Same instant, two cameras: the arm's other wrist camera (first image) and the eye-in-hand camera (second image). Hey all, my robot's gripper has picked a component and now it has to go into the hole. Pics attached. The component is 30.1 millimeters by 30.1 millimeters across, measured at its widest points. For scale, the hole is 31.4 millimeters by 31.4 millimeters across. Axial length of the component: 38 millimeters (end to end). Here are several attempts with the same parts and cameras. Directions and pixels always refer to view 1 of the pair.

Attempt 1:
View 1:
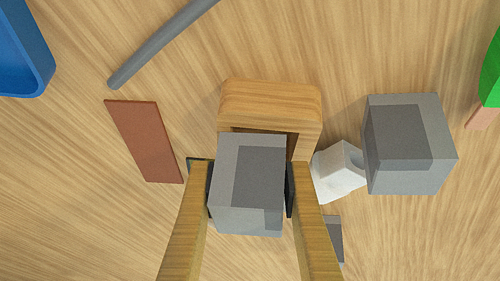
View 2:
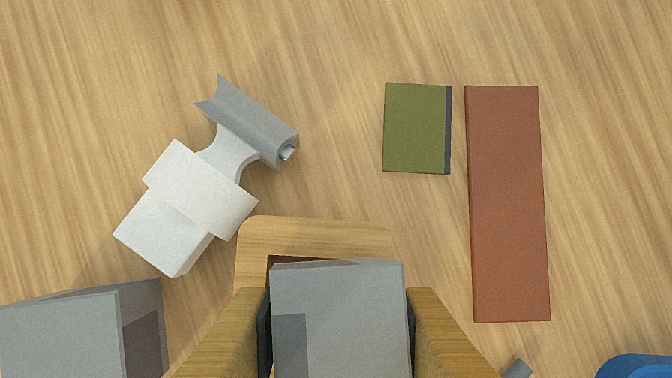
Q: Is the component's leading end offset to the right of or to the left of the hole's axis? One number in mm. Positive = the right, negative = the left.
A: -3.4
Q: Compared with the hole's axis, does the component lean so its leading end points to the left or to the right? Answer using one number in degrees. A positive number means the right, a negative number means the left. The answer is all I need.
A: 1.4
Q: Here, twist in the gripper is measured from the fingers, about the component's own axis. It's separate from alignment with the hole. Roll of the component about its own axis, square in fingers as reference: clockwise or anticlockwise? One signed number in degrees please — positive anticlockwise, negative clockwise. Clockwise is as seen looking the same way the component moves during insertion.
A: 3.6
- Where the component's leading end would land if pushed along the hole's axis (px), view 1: [254, 148]

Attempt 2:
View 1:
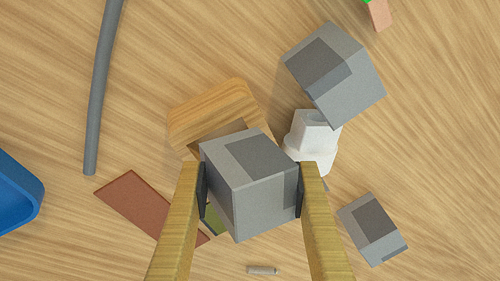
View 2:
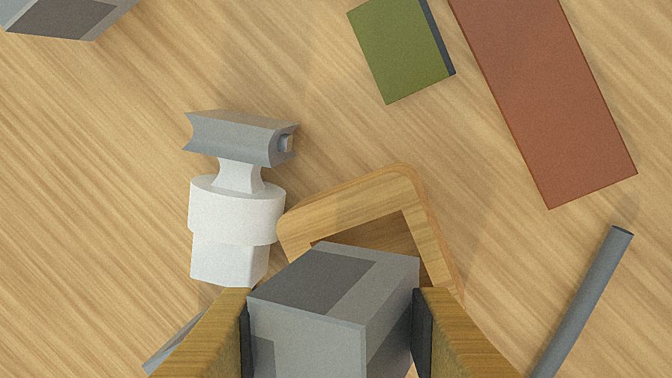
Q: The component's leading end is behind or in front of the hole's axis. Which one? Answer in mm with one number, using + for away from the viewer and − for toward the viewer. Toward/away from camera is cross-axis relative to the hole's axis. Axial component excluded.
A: -3.0
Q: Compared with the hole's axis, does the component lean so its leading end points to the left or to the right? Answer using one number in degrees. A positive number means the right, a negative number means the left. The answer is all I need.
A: -14.5
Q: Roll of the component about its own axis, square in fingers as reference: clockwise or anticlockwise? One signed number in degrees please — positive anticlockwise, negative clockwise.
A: 2.0
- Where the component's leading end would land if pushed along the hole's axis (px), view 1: [226, 147]

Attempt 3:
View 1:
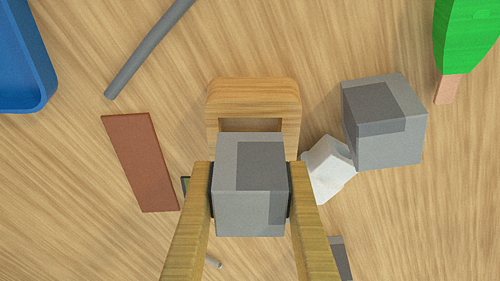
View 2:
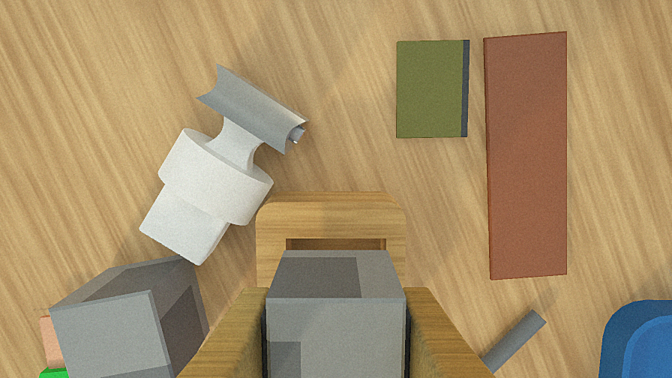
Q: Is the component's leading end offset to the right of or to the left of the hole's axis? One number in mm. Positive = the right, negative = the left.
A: 0.0
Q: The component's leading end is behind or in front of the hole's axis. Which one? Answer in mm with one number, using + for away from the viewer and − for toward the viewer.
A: 0.0
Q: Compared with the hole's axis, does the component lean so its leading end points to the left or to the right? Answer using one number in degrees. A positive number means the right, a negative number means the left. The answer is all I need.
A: 0.0
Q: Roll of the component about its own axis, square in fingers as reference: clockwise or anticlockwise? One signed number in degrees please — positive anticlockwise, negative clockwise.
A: 0.0
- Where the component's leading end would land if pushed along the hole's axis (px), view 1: [250, 142]
